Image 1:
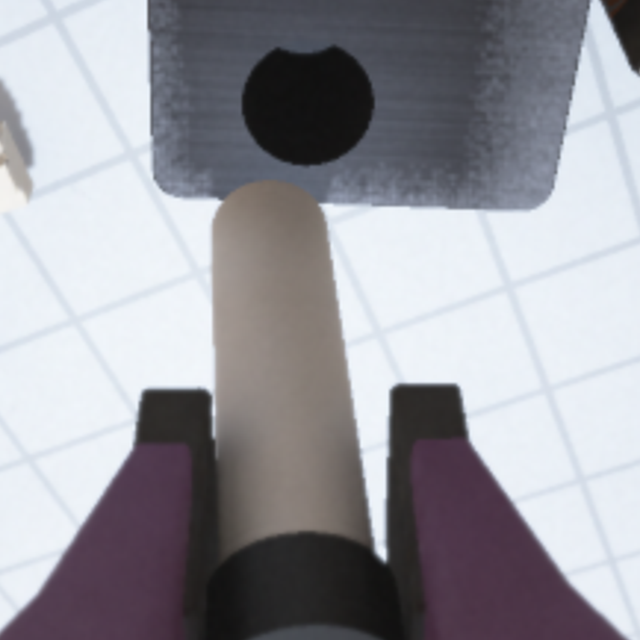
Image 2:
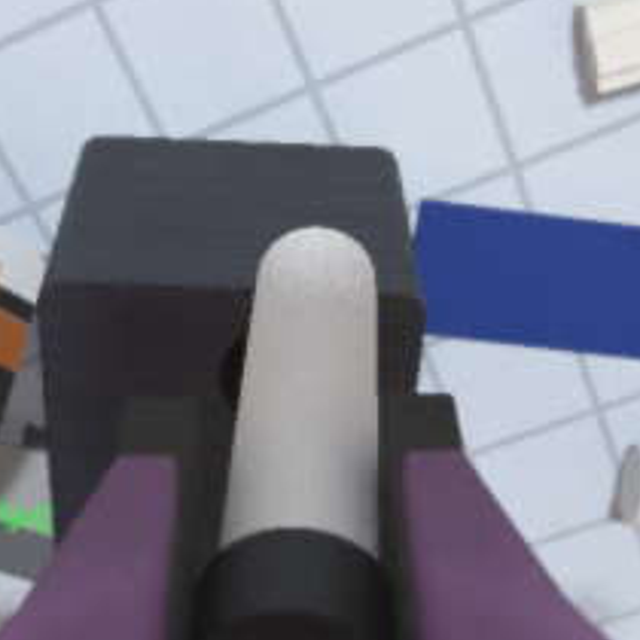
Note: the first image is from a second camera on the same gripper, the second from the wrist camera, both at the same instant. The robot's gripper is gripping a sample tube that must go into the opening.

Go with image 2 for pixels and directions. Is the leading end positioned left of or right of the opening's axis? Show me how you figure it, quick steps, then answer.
Leading end at [316, 279], opening at [277, 378]
Gap along the axis ≈ 2.1 mm
Pushed straight in, it lands at [316, 272]
Its miss has a component of 40.9 px right
Scale that way ≈ 7.81 px/mm
Offset = 40.9 / 7.81 = 5.2 mm
Answer: right

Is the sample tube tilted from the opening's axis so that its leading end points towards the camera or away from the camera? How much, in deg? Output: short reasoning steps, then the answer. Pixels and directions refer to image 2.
If it were straight, the sample tube would be seen about 27° from end-on
It's seen about 26° from end-on
Its tail end leans 27 - 26 = 1° towards the camera, so its leading end points away from the camera
Answer: away, 1°

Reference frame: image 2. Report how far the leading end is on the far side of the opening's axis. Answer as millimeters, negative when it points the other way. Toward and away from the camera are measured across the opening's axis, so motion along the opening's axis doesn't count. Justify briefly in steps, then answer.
Image 2: leading end at [316, 279], opening at [277, 378]
Image 1: leading end at [268, 229], opening at [307, 105]
Let g be the gap along the axis, d the offset away from image 2's camera, and s the offset to the right in image 2
s ≈ 5.2 mm
In image 2 it looks -12.1 mm out along the axis: 0.51 g + 0.86 d - 0.02 s = -12.1
In image 1 it looks 14.5 mm out along the axis: 0.42 g - 0.91 d - 0.01 s = 14.5
Solving: g = 1.9 mm, d = -15.1 mm
Answer: -15.1

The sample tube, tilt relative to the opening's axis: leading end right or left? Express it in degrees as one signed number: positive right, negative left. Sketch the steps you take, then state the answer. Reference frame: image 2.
Leading end at [316, 279]
50 mm back along its center line: [301, 514]
If it were straight, that would be at [329, 519]
The difference has a component of 27.8 px left
At about 10.6 px/mm, that's 27.8 / 10.6 = 2.6 mm
Its tail end leans asin(2.6 / 50) = 3° that way, so its leading end points right
Answer: 3
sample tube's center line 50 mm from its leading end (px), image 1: [291, 497]
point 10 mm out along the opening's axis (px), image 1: [309, 144]
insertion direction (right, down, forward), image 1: [-0.01, -0.68, 0.73]
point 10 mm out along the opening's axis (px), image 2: [278, 419]
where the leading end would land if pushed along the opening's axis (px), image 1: [268, 220]
